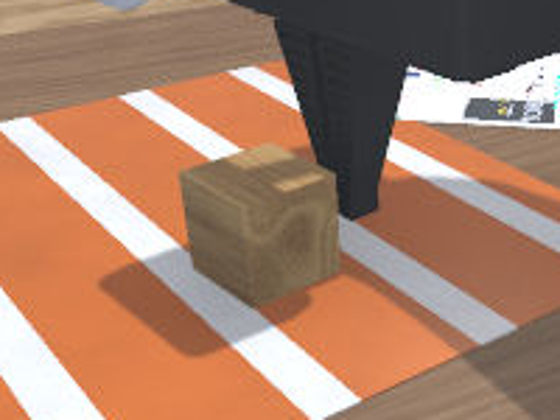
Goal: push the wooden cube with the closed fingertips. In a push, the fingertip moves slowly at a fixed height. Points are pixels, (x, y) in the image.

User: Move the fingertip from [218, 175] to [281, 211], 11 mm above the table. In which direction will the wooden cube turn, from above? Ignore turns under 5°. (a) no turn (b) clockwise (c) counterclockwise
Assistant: b
